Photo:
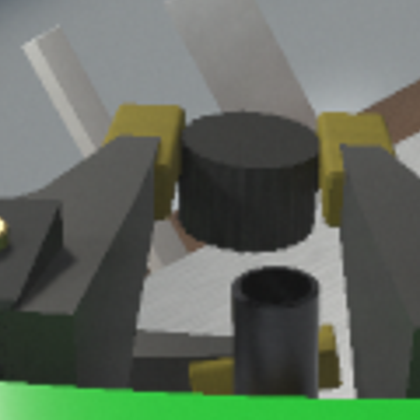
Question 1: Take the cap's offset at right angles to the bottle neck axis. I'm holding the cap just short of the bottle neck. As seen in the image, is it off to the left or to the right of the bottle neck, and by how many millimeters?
To the left, 4 mm
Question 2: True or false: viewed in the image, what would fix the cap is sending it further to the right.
True
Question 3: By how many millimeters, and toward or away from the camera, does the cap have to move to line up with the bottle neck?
2 mm toward the camera.
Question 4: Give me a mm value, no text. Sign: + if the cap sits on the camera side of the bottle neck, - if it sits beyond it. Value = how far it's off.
-2
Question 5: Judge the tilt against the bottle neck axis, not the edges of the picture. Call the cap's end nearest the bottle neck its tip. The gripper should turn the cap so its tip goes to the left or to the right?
So the tip goes to the right.
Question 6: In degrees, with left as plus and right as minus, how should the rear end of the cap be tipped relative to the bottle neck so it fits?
+4.5°
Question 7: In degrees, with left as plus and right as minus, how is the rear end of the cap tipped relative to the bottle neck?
-4.5°
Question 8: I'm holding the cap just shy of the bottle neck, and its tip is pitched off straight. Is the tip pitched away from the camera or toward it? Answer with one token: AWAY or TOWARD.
AWAY
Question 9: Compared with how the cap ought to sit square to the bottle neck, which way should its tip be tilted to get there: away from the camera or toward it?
Toward it
